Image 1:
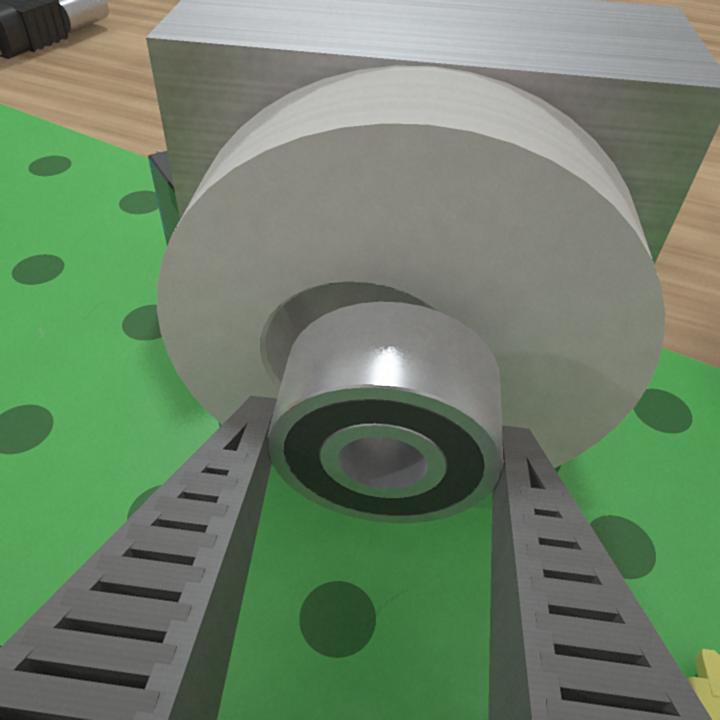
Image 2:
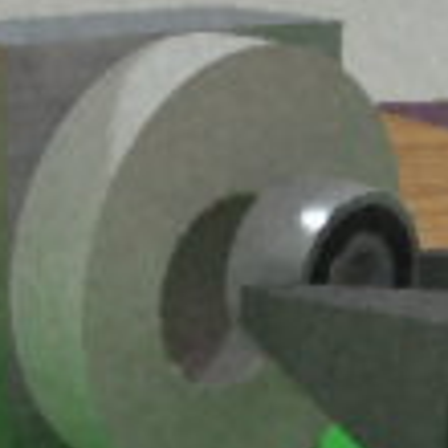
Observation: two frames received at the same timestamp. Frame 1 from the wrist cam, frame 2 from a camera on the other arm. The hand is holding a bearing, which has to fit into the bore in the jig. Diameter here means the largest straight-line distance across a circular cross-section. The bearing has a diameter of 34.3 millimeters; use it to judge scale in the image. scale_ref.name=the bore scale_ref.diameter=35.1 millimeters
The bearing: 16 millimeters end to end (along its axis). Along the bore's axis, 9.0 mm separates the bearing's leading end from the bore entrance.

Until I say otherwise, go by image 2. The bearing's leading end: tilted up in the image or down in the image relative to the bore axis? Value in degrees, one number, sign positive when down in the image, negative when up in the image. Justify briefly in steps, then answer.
Leading end at (292, 266)
10 mm back along its center line: (334, 278)
If it were straight, that would be at (334, 277)
The difference has a component of 0.9 px down in the image
At about 5.68 px/mm, that's 0.9 / 5.68 = 0.2 mm
Its back end leans asin(0.2 / 10) = 1° that way, so its leading end points up in the image
Answer: -1

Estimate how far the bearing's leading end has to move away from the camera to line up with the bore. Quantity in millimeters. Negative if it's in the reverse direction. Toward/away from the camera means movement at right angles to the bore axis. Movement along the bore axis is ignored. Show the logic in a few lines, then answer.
Image 2: leading end at (292, 266), bore at (232, 292)
Image 1: leading end at (392, 381), bore at (361, 362)
Let g be the gap along the axis, d the offset away from image 2's camera, and s the offset downward in image 2
s ≈ -7.4 mm
In image 2 it looks 9.0 mm out along the axis: 0.75 g + 0.66 d + 0.01 s = 9.0
In image 1 it looks 5.5 mm across the axis (right is positive): 0.96 d - 0.28 s = 5.5
Solving: g = 9.0 mm, d = 3.6 mm
Answer: -3.6

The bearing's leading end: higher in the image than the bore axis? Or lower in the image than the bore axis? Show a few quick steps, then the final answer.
Leading end at (292, 266), bore at (232, 292)
Gap along the axis ≈ 9.0 mm
Pushed straight in, it lands at (255, 256)
Its miss has a component of 40.5 px up in the image
Scale that way ≈ 5.47 px/mm
Offset = 40.5 / 5.47 = 7.4 mm
Answer: higher

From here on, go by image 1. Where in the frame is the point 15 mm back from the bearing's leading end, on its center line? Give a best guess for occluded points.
(383, 458)

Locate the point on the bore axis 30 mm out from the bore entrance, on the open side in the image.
(337, 508)

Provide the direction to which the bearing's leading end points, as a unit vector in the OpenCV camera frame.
[0.12, -0.72, 0.68]

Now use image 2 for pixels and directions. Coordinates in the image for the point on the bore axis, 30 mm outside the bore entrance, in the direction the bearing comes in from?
(360, 329)

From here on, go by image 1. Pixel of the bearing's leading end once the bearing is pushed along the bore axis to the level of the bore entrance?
(396, 342)

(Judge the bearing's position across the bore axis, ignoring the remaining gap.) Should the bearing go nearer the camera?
No

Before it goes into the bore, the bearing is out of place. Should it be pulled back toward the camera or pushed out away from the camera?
Pushed out
